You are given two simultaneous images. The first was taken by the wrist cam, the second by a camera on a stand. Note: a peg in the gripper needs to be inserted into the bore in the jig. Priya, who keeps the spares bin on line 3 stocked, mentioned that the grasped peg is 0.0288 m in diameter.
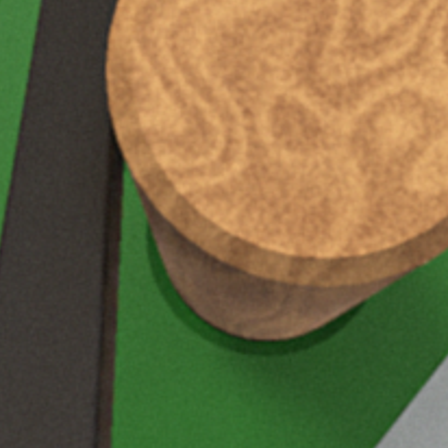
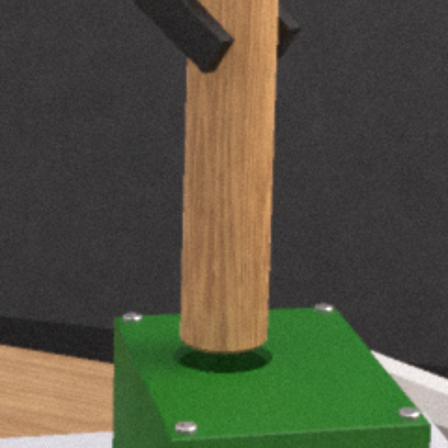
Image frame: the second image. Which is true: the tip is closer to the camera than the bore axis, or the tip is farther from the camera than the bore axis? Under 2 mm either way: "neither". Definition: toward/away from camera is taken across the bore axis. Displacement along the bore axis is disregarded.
neither

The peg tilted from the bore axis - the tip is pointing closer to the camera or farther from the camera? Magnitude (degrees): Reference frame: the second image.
0.2 degrees farther

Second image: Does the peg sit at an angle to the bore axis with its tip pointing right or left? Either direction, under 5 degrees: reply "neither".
neither
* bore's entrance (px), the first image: (265, 235)
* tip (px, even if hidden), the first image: (266, 232)
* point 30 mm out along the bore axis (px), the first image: (272, 215)
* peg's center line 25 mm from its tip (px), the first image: (272, 214)
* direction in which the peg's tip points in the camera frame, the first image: [0.00, 0.18, 0.98]
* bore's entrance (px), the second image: (223, 356)
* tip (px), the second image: (223, 341)
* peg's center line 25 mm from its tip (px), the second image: (225, 268)
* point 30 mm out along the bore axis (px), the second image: (225, 268)
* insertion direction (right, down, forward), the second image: [-0.03, 0.99, 0.15]
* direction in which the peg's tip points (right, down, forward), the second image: [-0.04, 0.99, 0.16]
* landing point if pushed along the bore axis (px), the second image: (223, 356)
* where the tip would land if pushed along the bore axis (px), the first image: (265, 235)
